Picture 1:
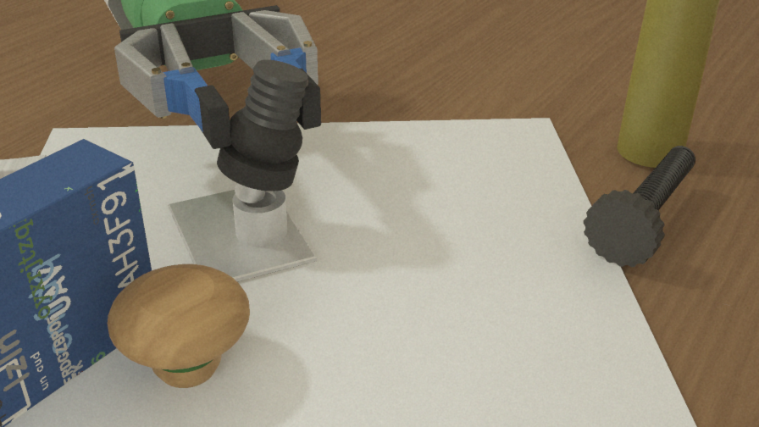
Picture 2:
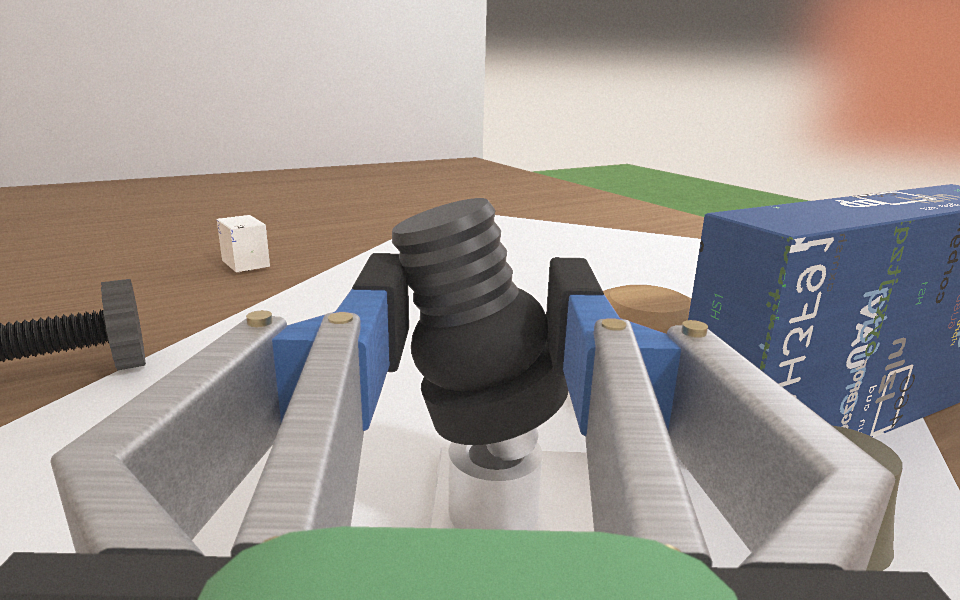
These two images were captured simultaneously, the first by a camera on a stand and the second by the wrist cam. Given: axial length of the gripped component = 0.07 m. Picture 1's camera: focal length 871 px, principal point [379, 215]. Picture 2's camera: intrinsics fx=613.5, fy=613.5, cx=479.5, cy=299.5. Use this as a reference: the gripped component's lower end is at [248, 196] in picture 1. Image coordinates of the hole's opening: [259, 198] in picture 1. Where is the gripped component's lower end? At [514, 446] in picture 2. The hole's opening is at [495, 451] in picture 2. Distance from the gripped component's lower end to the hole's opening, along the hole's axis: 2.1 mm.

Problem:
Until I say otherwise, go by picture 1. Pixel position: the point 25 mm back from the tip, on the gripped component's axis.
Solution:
[260, 153]
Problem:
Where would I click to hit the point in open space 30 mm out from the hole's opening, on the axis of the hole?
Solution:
[255, 147]
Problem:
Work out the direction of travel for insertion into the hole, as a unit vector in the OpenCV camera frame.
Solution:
[-0.01, 0.82, 0.57]
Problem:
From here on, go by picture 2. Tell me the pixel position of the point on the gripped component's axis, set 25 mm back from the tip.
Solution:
[490, 370]
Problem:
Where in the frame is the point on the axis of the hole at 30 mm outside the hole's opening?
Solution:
[499, 357]
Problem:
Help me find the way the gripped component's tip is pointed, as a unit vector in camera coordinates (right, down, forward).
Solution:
[0.29, 0.90, 0.33]
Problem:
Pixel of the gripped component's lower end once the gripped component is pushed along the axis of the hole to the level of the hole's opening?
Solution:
[514, 452]
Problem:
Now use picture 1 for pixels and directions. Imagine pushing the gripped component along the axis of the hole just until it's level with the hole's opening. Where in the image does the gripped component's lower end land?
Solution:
[248, 200]
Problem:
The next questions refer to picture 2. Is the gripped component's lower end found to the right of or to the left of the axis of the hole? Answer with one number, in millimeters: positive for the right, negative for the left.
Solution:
5.4
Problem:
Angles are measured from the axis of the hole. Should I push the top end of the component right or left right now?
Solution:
Right
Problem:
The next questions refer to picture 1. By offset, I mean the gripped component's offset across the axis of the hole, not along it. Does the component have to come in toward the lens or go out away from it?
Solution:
out
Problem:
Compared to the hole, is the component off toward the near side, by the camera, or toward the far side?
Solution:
Toward the near side, 1.2 mm.
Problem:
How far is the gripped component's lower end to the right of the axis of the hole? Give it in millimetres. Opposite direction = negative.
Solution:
-5.3
